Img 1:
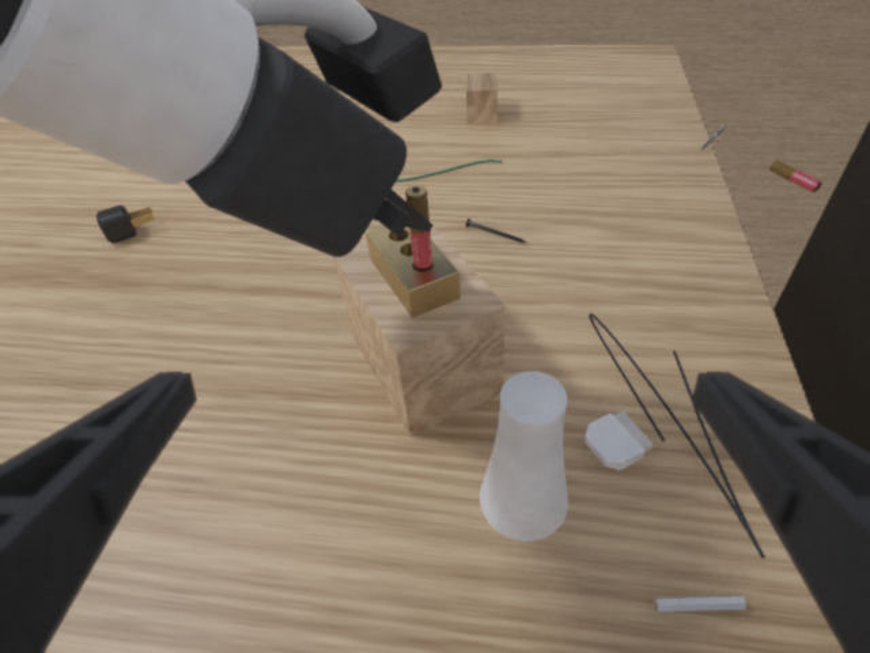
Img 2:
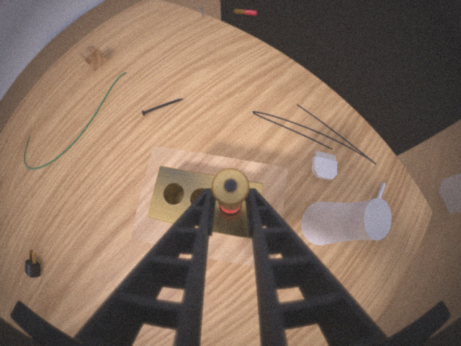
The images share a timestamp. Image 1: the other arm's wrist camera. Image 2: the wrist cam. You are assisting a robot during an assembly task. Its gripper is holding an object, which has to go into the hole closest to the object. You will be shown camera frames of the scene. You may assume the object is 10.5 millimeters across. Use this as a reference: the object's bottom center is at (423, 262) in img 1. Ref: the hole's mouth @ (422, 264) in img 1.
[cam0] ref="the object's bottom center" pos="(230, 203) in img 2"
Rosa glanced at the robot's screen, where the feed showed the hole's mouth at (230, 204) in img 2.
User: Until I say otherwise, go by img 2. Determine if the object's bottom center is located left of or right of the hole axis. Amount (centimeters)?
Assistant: 0.0 cm
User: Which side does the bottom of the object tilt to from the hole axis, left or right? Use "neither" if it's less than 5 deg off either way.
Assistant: neither
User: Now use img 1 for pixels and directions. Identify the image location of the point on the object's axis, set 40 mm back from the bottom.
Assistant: (416, 198)
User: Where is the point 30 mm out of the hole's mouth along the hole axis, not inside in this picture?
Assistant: (417, 218)
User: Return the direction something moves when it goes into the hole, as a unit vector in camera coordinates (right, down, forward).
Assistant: [0.05, 0.69, 0.72]
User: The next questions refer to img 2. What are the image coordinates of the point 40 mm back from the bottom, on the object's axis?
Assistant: (230, 188)
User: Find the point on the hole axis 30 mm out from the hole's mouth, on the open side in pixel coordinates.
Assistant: (230, 196)
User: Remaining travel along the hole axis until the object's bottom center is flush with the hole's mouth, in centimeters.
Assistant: 0.2 cm
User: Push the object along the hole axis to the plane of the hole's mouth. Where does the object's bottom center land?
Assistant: (230, 203)
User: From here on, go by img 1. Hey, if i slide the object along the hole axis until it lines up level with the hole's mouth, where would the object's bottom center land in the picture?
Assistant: (423, 264)
